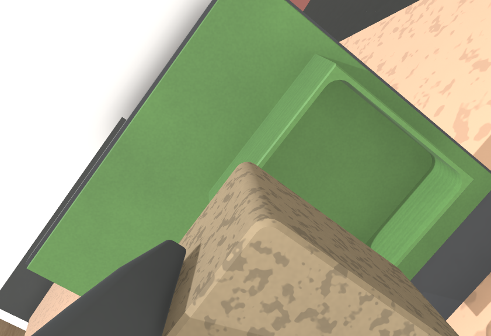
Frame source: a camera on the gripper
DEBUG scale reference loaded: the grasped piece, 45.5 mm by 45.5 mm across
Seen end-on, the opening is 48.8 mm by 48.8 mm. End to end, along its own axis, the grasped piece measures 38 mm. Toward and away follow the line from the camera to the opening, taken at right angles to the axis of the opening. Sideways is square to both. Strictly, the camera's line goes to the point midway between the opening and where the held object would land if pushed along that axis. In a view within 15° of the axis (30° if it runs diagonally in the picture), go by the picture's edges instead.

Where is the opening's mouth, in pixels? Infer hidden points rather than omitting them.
(346, 201)
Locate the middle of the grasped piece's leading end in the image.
(265, 298)
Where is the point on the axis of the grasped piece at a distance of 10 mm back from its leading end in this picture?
(270, 322)
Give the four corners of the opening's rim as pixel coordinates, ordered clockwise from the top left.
(336, 72), (468, 180), (355, 309), (218, 223)
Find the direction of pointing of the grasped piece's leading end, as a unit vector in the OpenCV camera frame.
[-0.14, -0.21, 0.97]
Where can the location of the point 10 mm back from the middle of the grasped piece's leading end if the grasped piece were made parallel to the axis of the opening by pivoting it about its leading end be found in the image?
(271, 327)
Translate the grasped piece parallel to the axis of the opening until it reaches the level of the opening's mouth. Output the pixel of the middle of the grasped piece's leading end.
(253, 243)
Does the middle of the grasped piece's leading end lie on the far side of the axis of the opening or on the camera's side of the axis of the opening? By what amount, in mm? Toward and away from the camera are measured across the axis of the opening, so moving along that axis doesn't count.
Far side, 0.2 mm
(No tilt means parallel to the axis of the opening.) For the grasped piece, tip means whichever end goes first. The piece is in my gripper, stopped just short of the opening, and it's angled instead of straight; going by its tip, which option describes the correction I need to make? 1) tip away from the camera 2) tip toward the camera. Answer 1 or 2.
2
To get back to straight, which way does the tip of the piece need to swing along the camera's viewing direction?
Toward the camera
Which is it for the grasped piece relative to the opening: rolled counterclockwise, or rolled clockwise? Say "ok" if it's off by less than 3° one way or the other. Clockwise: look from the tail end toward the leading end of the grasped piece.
ok
